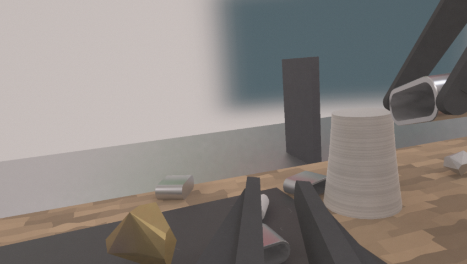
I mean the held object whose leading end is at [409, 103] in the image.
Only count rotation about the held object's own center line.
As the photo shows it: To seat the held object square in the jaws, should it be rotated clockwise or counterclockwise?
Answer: clockwise
